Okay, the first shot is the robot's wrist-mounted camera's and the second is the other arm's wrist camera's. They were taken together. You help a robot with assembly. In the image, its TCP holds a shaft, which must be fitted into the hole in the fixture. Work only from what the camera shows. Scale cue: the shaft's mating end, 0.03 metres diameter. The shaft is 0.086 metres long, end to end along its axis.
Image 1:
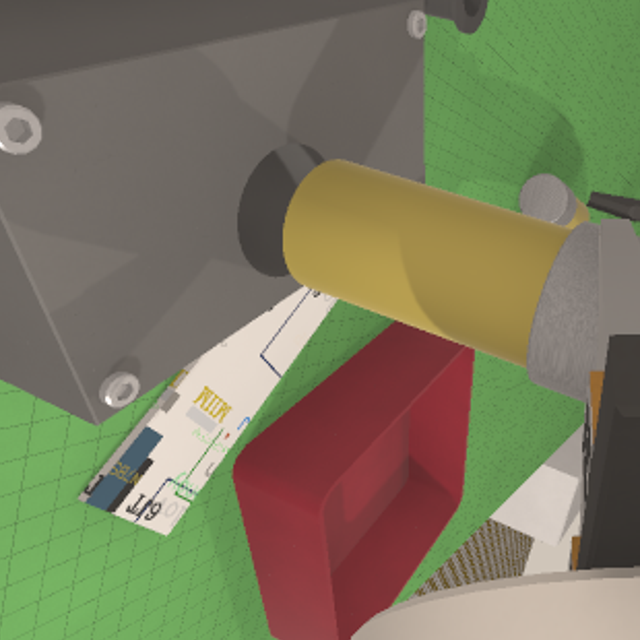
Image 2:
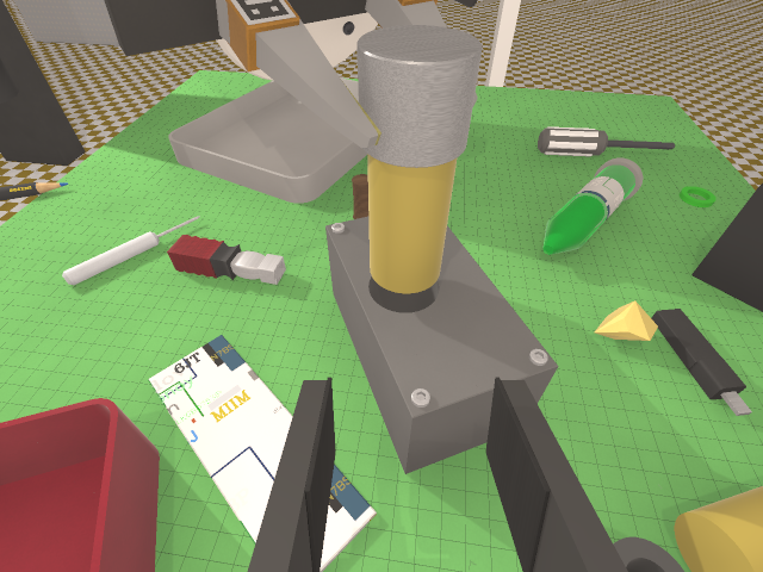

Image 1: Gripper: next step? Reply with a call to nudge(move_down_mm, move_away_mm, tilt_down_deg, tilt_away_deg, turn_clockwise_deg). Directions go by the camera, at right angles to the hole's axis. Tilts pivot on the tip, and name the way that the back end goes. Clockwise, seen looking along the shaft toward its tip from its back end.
nudge(0.0, 0.0, 0, 0, 0)
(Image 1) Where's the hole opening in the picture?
(290, 212)
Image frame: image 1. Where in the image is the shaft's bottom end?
(330, 225)
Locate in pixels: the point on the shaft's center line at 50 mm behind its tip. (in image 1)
(529, 292)
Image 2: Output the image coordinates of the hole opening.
(403, 286)
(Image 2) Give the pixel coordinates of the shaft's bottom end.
(404, 268)
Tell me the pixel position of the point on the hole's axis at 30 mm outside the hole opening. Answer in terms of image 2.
(407, 233)
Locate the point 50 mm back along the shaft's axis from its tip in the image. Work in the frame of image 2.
(411, 161)
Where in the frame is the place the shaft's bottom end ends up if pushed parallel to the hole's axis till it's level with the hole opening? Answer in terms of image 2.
(403, 286)
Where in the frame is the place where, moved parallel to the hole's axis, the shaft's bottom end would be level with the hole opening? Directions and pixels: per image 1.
(290, 212)
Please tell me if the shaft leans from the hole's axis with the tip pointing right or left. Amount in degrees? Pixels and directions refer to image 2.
0°
